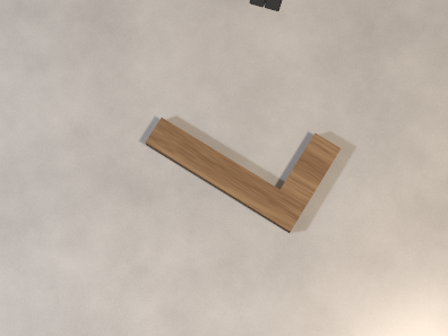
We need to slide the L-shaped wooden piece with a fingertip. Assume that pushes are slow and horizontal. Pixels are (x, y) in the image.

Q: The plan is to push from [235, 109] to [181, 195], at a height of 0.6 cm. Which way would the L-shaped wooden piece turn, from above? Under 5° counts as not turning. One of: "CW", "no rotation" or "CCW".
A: CCW
